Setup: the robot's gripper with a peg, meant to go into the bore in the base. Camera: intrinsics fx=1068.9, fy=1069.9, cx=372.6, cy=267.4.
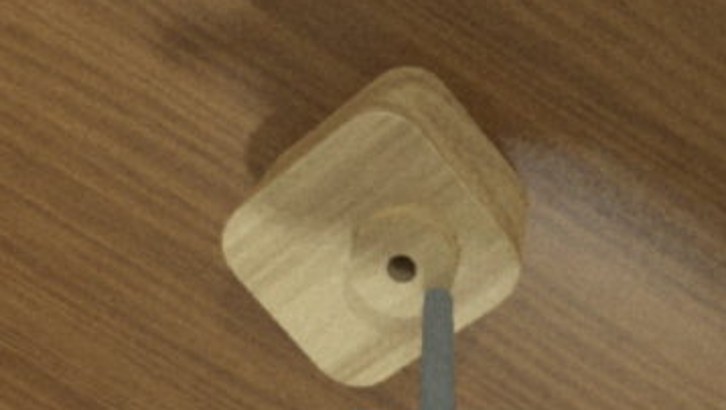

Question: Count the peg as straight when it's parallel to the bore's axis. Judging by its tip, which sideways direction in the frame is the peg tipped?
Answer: Left

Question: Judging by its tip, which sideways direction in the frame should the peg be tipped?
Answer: Right

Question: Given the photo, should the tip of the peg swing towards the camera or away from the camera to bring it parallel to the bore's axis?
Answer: towards

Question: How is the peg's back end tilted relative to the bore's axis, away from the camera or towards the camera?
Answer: towards

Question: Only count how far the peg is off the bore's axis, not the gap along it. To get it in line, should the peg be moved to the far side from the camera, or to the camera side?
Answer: To the camera side, 4 mm.

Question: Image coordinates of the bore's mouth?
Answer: (401, 269)

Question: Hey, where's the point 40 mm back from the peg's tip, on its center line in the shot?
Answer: (437, 399)

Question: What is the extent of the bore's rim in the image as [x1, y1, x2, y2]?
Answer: [386, 254, 416, 283]

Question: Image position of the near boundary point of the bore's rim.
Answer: (405, 255)

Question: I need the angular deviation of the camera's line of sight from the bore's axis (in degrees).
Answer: 26°

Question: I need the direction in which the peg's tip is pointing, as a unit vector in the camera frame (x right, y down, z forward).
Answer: [0.06, -0.32, 0.94]

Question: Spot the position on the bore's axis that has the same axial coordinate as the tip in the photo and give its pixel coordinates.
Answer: (401, 270)

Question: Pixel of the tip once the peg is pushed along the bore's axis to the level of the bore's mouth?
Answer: (438, 299)
